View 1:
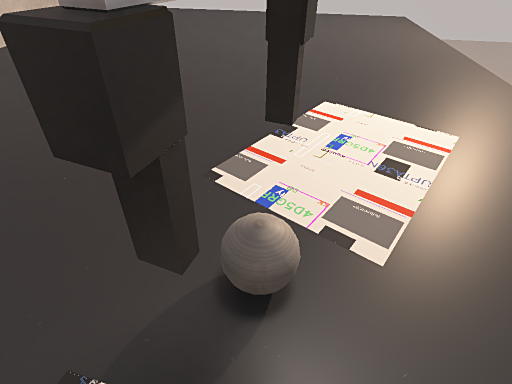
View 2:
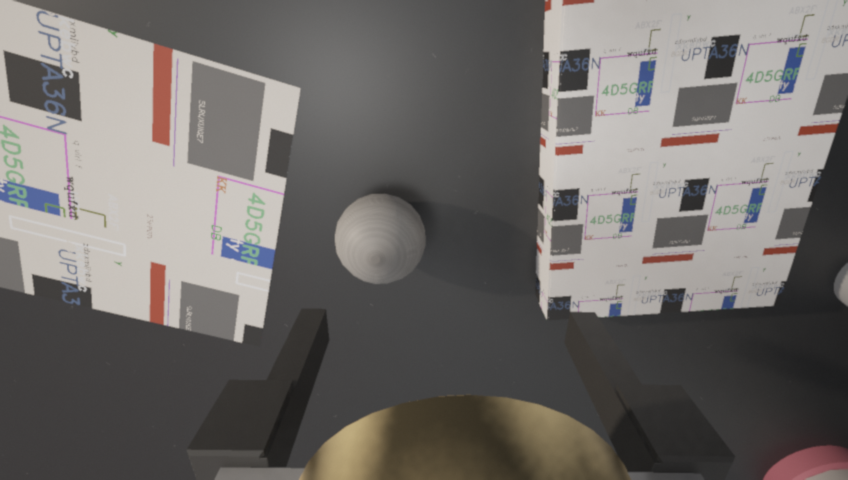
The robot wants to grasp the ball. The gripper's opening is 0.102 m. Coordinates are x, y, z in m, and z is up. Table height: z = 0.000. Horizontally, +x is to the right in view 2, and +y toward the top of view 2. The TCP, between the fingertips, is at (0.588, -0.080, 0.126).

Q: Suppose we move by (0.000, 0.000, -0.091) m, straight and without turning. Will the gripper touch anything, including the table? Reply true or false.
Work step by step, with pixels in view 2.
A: Path of the gripper's tip: (447, 325) to (440, 237)
Height above the table: 0.126 m to 0.035 m
After 0.072 m, a finger hits the ball at (354, 254).
Answer: true
